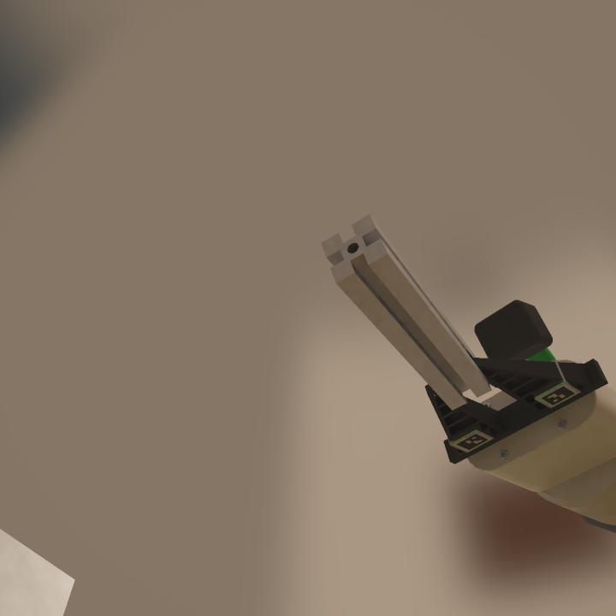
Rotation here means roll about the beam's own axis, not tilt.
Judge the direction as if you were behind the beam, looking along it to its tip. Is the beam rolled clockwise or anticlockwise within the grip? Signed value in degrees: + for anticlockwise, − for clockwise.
-5

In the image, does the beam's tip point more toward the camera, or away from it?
toward

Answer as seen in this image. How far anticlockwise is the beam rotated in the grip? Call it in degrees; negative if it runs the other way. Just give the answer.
5
